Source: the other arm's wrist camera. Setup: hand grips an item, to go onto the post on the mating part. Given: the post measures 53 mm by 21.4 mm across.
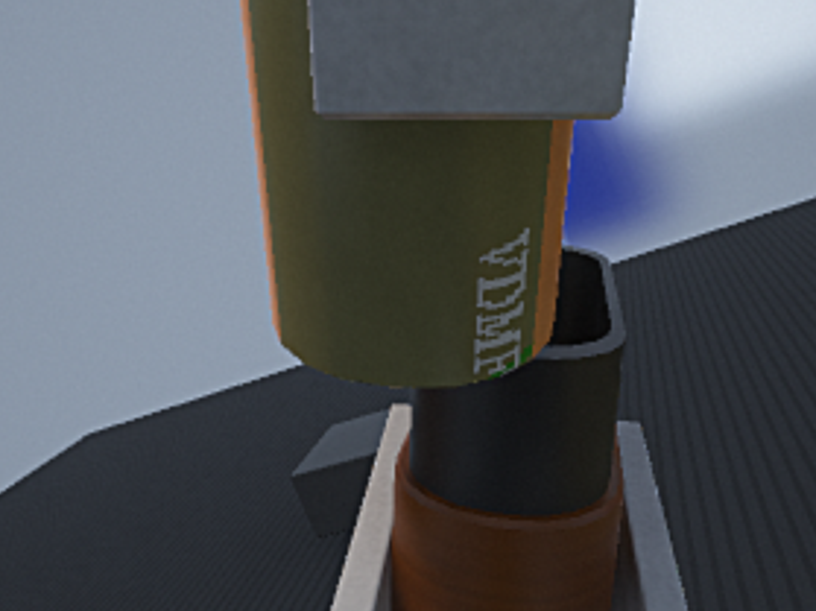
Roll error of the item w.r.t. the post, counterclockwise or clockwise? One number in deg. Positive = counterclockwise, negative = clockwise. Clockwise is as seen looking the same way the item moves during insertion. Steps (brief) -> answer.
Across its leading end, its midline runs from x=317, y=230 to x=545, y=241
Matched to the post, that would run from x=320, y=226 to x=545, y=246
So it's rolled about 6° counterclockwise
Answer: +6
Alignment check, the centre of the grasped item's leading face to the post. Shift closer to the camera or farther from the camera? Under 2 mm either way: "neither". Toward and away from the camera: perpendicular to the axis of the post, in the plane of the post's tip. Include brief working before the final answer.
Leading end at x=430, y=236, post at x=527, y=283
Gap along the axis ≈ 6.9 mm
Pushed straight on, it lands at x=427, y=295
Its miss has a component of 17.8 px closer to the camera
Scale that way ≈ 2.21 px/mm
Offset = 17.8 / 2.21 = 8.1 mm
Answer: Farther
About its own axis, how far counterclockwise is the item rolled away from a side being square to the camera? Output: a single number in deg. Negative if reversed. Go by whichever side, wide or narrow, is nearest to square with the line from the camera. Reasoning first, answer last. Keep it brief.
Across its leading end, its midline runs from x=317, y=230 to x=545, y=241
Square to the camera, that would run from x=315, y=234 to x=544, y=237
So it's rolled about 5° clockwise
Answer: -5
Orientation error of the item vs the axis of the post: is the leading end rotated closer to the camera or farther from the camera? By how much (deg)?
14° farther
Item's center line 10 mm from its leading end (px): x=431, y=150
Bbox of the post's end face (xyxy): [415, 240, 624, 358]
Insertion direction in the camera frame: [-0.04, 0.97, 0.25]
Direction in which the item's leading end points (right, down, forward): [-0.01, 0.88, 0.47]
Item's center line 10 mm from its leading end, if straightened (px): x=433, y=145
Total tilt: 14°
